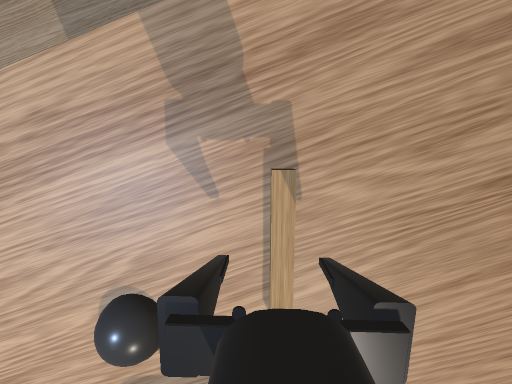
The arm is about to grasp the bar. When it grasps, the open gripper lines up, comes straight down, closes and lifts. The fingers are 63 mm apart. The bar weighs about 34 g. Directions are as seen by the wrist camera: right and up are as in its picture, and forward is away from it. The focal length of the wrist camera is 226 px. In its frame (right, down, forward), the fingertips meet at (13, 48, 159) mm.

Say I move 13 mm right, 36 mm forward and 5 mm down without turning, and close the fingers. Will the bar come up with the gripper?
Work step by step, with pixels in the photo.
Open fingertips: (248, 251) and (321, 253)
Their height above the table: 10 mm
Way in: clear.
The fingers overlap it by 11 mm from their tips.
Width at the pads: 19 mm
Once gripped, the pads press on it head-on.
Weight: about 34 g
Center of mass: (281, 249), 2 mm horizontally from the middle of where it's gripped
The pads can hold that.
Answer: Yes

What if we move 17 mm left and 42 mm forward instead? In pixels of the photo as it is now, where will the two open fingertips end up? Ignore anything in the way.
(215, 244) and (286, 246)

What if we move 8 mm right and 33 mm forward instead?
(242, 246) and (317, 248)
